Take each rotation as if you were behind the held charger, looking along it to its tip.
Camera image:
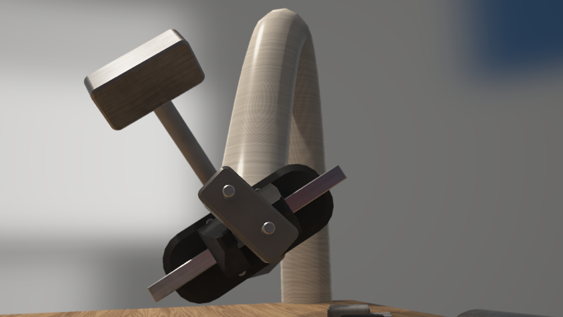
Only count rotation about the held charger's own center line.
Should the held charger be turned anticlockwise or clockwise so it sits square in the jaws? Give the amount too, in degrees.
anticlockwise, 15°
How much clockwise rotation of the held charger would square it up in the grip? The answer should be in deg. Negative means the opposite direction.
-15
